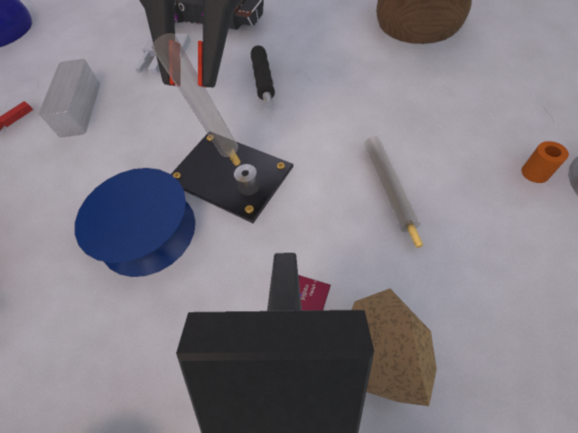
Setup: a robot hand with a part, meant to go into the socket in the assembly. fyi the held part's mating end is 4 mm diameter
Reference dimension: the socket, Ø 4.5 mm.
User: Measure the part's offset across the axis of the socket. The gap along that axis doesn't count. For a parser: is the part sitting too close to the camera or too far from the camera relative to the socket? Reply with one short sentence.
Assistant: It is too far from the camera.

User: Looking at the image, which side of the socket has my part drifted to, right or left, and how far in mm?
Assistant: Left, 2.6 mm

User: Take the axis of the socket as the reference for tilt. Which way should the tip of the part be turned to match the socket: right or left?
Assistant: Left
